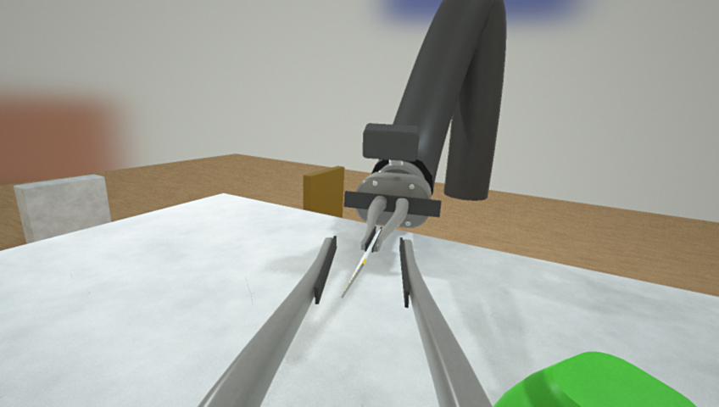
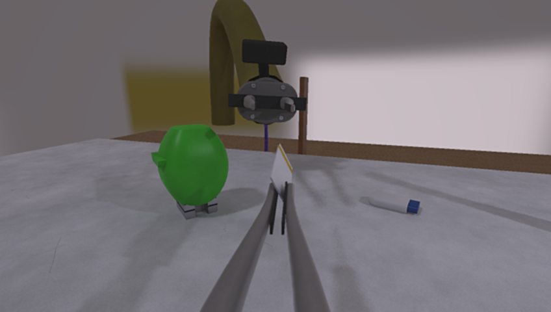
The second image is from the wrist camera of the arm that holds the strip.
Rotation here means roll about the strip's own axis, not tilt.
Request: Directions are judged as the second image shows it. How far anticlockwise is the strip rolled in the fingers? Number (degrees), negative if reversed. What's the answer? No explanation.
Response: 27
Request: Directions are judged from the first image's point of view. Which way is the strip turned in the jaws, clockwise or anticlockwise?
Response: Clockwise
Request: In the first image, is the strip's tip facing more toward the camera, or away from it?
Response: Toward
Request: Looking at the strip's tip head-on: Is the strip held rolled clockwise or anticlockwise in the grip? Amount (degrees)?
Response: Clockwise, 27°
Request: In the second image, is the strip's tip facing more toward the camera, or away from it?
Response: Away
